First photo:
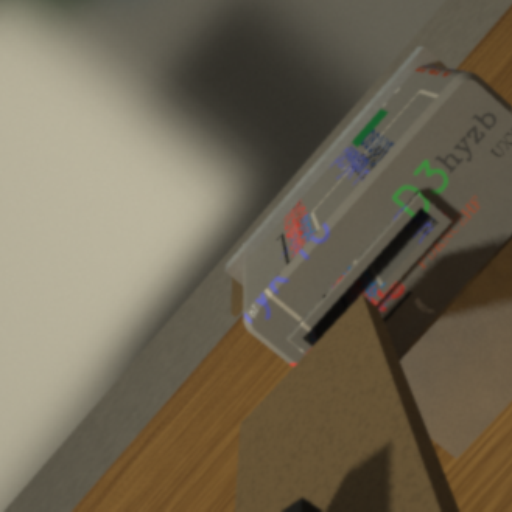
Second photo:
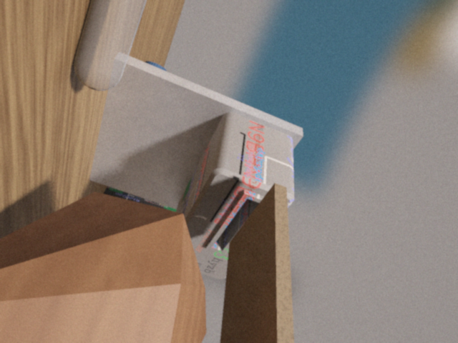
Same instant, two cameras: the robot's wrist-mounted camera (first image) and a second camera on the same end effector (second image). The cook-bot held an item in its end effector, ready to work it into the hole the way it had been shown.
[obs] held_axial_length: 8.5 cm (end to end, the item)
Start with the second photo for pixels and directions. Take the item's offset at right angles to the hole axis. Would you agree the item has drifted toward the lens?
Yes

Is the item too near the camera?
Yes

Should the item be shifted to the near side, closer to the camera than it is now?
No

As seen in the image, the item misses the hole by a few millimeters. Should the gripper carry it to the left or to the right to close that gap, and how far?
To the left, 8.5 mm

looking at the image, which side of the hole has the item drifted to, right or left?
right
